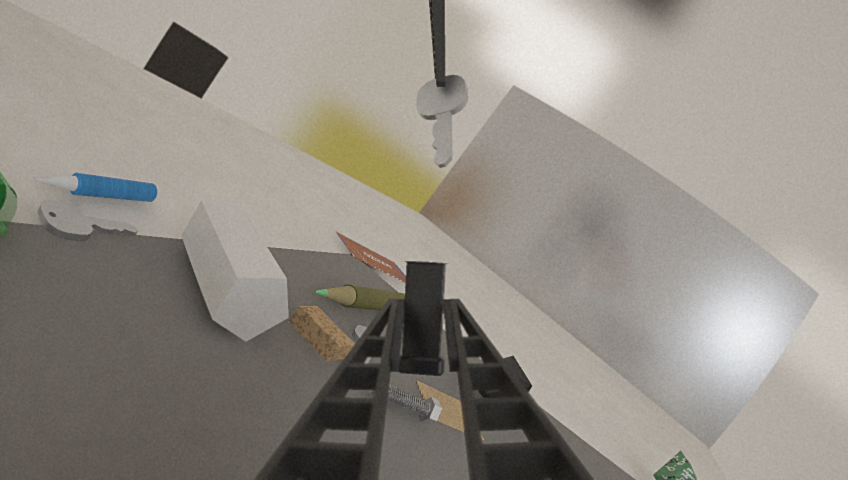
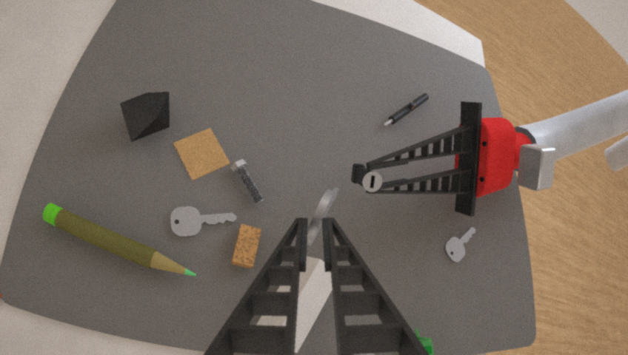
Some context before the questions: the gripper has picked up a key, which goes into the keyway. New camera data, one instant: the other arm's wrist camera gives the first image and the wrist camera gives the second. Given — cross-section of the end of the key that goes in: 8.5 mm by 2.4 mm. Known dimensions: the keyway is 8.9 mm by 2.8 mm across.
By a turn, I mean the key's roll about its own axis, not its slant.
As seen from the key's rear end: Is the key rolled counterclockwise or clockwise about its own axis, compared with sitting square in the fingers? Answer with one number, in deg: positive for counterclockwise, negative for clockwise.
-22
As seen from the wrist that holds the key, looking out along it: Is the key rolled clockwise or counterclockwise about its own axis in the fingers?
Clockwise
